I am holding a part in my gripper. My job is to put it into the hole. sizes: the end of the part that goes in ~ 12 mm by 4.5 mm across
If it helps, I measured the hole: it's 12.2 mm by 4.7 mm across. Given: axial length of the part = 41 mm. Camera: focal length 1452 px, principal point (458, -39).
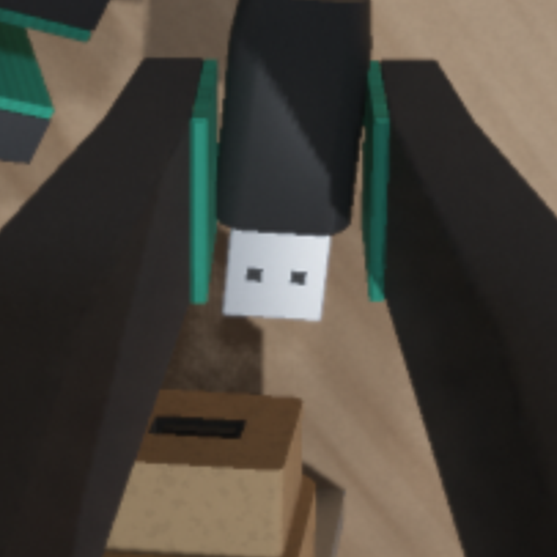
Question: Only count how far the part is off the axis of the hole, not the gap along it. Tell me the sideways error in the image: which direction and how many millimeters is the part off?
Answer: Right, 9.3 mm

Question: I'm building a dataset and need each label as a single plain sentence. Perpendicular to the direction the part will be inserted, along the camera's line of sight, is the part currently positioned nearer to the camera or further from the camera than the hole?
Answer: It is positioned nearer to the camera.

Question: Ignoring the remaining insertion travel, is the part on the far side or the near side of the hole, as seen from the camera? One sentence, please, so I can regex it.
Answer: It is on the near side.

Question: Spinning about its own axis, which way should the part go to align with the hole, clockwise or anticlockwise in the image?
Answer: It should go clockwise.

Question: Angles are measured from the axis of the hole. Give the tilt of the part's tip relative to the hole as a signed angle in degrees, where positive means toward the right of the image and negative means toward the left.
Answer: -5°

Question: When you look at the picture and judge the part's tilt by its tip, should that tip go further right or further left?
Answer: The tip should go further right.

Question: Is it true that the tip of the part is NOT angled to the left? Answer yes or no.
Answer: no

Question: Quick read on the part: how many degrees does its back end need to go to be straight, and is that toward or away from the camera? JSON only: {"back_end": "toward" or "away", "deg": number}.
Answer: {"back_end": "away", "deg": 3}

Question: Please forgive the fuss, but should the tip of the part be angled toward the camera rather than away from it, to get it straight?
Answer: Yes
